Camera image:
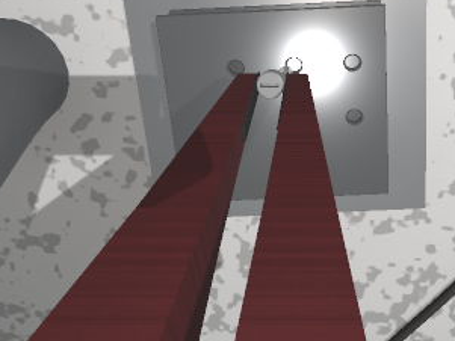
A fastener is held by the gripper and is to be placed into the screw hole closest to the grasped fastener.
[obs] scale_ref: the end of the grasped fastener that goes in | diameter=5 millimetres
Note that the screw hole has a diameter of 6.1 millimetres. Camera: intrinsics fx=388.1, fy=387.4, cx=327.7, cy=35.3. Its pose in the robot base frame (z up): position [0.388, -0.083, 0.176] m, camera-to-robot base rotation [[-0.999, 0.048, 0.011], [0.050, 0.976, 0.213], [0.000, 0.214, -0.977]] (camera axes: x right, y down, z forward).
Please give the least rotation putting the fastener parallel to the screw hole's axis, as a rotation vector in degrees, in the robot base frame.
[-7, -7, 0]

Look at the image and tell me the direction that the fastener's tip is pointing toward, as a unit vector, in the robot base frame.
[-0.12, 0.12, -0.99]

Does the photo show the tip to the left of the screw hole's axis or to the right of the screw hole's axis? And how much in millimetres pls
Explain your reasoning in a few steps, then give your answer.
Tip at [286, 71], screw hole at [293, 65]
Gap along the axis ≈ 8.2 mm
Pushed straight in, it lands at [288, 65]
Its miss has a component of 4.9 px to the left
Scale that way ≈ 2.4 px/mm
Offset = 4.9 / 2.4 = 2.0 mm
Answer: Left, 2.0 mm

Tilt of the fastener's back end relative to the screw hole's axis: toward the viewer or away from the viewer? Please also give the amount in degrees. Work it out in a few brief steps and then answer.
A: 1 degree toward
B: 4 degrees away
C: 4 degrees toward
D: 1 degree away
Tip at [286, 71]
20 mm back along its center line: [273, 82]
If it were straight, that would be at [280, 89]
The difference has a component of 3.8 px toward the viewer
At about 2.72 px/mm, that's 3.8 / 2.72 = 1.4 mm
Its back end leans asin(1.4 / 20) = 4° that way, so its tip points away from the viewer
Answer: C

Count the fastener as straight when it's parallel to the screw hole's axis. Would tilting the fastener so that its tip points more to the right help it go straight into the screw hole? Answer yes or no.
no

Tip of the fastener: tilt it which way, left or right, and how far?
9° to the left

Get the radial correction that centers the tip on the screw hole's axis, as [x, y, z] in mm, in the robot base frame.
[-2.2, 0.1, 0.0]

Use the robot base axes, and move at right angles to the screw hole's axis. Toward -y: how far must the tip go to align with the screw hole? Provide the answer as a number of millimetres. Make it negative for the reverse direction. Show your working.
Move to the right ≈ 2.1 mm, along [-0.93, 0.36, 0.00]
Move away from the viewer ≈ -0.7 mm, along [0.36, 0.93, 0.00]
y: 2.1 × 0.36 + -0.7 × 0.93 = 0.1 mm
Answer: -0.1

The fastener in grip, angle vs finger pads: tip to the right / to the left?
Right

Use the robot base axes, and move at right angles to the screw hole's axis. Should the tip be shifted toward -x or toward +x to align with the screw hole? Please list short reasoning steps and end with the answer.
Move to the right ≈ 2.1 mm, along [-0.93, 0.36, 0.00]
Move away from the viewer ≈ -0.7 mm, along [0.36, 0.93, 0.00]
x: 2.1 × -0.93 + -0.7 × 0.36 = -2.2 mm
Answer: -x

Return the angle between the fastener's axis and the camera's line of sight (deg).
17 degrees

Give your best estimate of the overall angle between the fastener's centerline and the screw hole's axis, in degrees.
10 degrees
